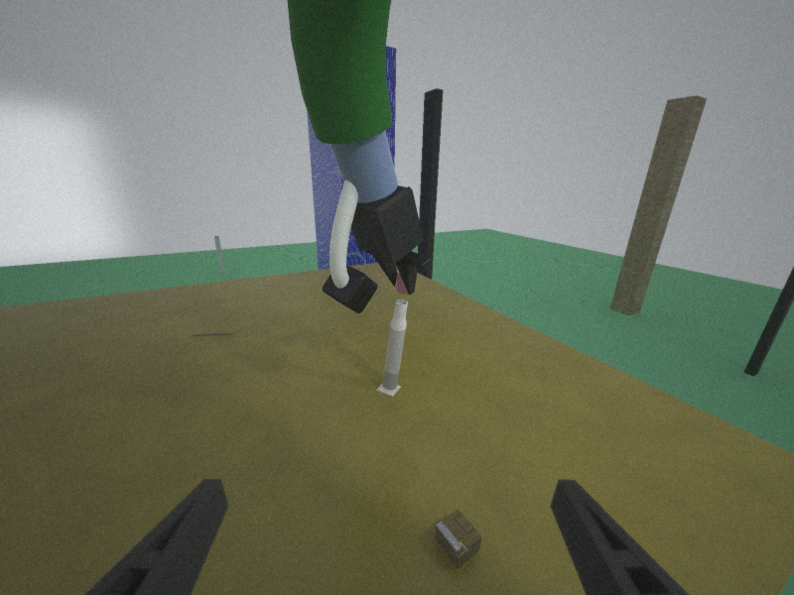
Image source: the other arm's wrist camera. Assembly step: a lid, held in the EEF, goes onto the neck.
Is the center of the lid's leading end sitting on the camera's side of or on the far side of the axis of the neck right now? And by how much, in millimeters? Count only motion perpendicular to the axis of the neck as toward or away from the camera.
Hard to tell from this view: somewhere between 2.0 mm to the camera's side and 9.0 mm to the far side. A closer look or another angle would help.
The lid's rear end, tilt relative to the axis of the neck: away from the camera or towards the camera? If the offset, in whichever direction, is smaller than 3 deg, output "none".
none
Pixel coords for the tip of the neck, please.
(401, 302)
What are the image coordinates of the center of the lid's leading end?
(404, 290)
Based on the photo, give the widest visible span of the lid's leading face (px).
18 px
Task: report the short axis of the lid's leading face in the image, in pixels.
7 px
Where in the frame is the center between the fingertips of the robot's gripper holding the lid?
(404, 289)
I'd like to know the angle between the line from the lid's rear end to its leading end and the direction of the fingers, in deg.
29 deg
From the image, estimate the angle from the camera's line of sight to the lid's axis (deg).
68 deg
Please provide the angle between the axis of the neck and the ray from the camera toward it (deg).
65 deg
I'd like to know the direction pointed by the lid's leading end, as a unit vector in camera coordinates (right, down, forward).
[-0.12, 0.91, 0.40]
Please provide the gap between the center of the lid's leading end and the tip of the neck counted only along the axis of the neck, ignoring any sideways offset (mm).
14.5 mm
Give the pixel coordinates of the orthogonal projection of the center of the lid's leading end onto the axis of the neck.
(403, 290)
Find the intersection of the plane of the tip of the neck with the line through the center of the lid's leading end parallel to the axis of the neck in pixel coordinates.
(402, 302)
